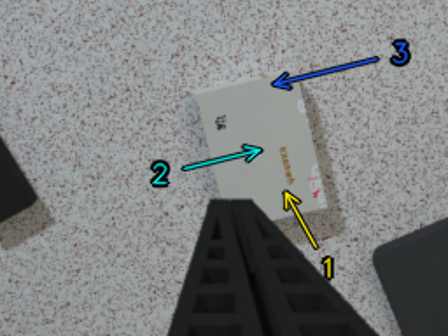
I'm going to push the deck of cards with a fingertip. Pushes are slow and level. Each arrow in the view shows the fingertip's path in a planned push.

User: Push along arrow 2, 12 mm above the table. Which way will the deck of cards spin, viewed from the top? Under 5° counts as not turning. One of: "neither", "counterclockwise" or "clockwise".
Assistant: neither
